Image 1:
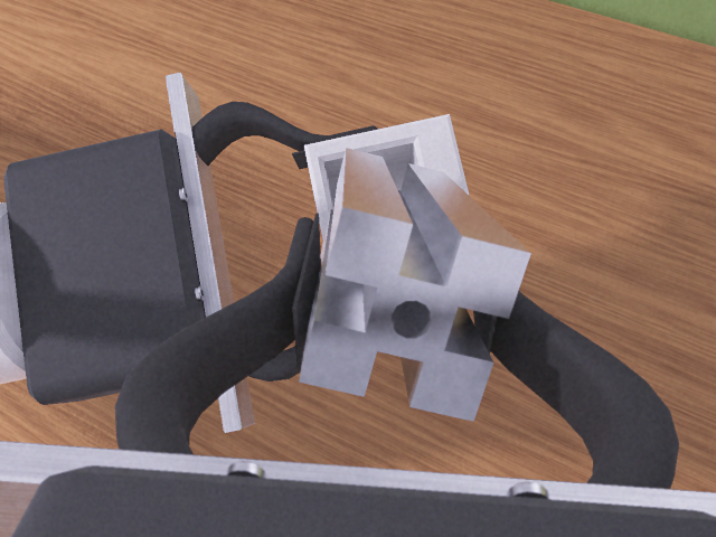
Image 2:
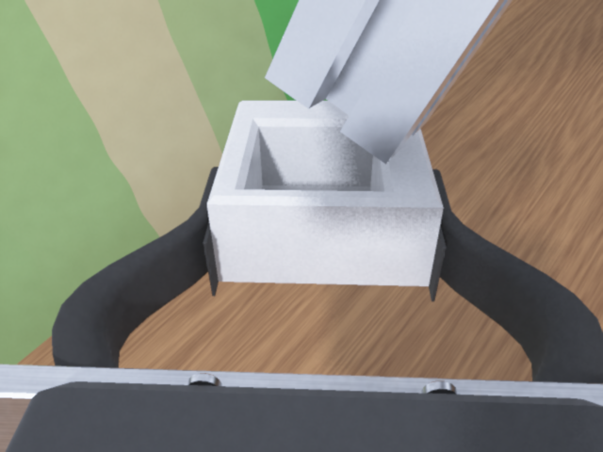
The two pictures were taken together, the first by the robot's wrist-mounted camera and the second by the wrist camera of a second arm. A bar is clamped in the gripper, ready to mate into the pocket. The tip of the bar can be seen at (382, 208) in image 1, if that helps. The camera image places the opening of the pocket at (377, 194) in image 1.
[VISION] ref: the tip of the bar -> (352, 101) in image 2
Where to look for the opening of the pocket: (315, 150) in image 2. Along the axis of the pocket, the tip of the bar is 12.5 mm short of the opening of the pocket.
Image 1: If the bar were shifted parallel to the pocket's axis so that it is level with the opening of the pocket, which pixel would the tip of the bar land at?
(382, 218)
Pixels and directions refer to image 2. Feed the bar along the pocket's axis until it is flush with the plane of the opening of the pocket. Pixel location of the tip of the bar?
(349, 151)
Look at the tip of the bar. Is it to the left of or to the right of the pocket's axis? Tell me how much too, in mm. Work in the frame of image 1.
1.4 mm right
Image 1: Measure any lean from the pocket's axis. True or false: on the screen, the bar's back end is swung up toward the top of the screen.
False
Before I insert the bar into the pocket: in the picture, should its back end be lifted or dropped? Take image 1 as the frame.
Lifted
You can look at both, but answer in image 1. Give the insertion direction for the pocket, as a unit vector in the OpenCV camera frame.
[0.05, 0.16, 0.99]
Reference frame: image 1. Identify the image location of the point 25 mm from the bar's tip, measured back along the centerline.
(387, 226)
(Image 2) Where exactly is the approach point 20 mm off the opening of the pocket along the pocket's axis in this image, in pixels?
(315, 68)
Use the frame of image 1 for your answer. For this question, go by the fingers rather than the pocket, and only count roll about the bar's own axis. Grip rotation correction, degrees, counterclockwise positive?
+12°
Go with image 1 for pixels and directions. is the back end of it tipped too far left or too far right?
right
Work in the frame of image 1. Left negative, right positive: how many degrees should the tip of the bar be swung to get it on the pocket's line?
3°
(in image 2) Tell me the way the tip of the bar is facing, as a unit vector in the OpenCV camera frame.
[-0.41, 0.68, 0.61]
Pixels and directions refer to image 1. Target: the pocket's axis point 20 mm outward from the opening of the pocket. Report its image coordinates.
(377, 175)
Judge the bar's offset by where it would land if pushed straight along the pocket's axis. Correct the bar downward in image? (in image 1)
No
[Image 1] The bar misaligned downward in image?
Yes
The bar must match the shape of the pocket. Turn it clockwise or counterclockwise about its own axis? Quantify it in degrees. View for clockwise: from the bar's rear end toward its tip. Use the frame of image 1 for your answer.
26° counterclockwise
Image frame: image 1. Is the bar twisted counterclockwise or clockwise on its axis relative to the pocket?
Clockwise
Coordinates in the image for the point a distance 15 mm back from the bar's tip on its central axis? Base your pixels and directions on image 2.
(387, 41)
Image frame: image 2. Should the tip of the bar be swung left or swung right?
It should be swung right.
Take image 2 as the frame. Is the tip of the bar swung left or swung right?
It's swung left.
